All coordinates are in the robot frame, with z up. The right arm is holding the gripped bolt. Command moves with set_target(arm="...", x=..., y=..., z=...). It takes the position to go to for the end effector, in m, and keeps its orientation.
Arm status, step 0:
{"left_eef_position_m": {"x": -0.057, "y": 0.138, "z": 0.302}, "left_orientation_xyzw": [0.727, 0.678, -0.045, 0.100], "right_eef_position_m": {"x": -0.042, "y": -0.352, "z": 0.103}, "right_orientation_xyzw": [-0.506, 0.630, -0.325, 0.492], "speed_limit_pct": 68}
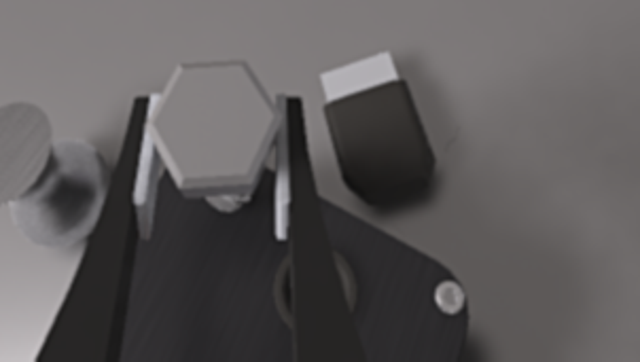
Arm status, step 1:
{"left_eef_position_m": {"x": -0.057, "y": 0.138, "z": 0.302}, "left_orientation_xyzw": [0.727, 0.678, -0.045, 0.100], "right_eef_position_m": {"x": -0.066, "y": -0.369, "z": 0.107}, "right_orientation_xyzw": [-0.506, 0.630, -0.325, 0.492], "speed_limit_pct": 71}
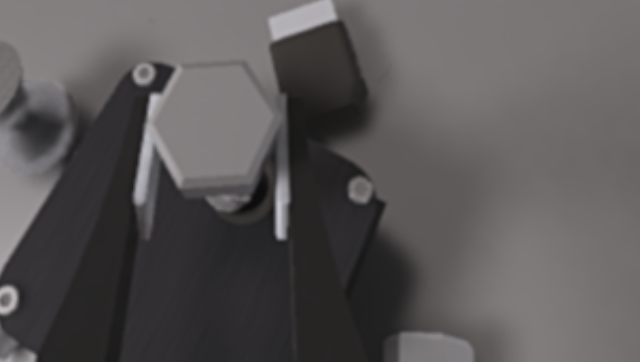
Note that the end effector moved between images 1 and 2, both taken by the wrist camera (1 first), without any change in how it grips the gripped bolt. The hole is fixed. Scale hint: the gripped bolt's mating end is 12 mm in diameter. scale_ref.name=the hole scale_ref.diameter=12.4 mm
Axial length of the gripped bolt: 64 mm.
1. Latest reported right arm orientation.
[-0.506, 0.630, -0.325, 0.492]
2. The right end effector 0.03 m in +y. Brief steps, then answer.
Now at {"x": -0.066, "y": -0.369, "z": 0.107}
Move by {"x": 0.000, "y": 0.030, "z": 0.000}
x: -0.066 + 0.000 = -0.066
y: -0.369 + 0.030 = -0.339
z: 0.107 + 0.000 = 0.107
=> set_target(arm="right", x=-0.066, y=-0.339, z=0.107)
